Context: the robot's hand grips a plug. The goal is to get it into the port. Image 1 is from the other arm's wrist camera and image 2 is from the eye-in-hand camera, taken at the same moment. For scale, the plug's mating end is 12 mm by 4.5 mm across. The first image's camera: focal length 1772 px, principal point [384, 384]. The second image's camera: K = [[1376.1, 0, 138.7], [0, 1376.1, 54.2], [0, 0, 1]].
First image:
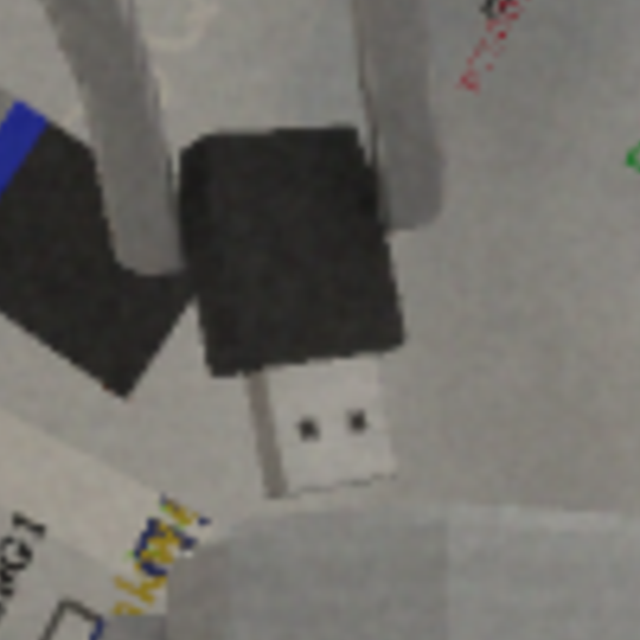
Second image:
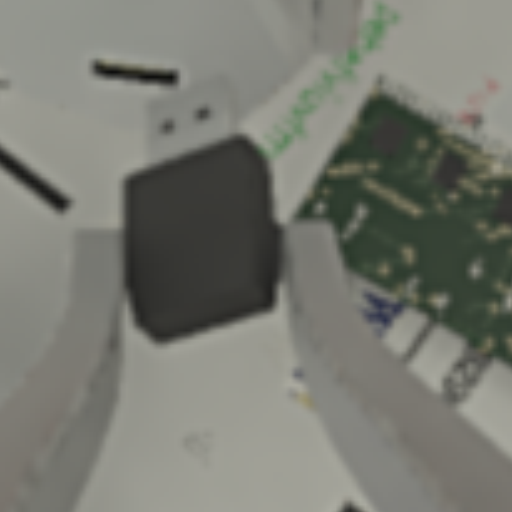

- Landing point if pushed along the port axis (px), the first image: [332, 546]

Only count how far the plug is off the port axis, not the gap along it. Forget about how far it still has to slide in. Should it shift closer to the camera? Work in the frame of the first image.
No
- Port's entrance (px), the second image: [135, 73]

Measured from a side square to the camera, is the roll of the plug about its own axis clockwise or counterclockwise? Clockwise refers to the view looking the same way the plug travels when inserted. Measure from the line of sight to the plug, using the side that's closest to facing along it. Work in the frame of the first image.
Counterclockwise
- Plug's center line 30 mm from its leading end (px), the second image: [202, 289]

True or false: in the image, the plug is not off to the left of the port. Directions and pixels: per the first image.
False
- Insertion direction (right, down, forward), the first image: [0.00, 0.97, -0.24]
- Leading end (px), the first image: [332, 488]
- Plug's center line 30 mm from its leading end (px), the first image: [275, 176]

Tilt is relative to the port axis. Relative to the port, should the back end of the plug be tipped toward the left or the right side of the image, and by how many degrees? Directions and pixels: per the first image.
Toward the right side, 10 degrees

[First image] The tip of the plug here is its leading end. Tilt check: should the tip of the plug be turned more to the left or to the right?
left
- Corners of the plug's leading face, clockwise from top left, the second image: [144, 102], [223, 71], [239, 90], [160, 120]

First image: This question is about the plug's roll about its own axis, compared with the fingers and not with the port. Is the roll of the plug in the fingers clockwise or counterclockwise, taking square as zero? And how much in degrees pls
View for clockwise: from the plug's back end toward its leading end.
Counterclockwise, 28°

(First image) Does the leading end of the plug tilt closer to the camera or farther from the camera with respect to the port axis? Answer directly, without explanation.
Farther

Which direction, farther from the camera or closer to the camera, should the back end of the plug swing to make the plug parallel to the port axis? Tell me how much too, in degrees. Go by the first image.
Farther, 10°
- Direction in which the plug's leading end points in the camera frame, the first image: [0.18, 0.98, -0.06]

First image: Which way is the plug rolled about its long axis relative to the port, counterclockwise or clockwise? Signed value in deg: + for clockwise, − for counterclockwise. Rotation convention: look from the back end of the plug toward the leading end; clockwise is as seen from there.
-30
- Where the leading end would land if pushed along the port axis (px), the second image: [197, 61]
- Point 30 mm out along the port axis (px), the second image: [97, 271]
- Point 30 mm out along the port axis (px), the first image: [421, 256]
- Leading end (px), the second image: [191, 96]
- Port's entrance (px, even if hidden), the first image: [423, 555]
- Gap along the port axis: 5.5 mm

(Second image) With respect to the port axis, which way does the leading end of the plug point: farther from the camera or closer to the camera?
Farther
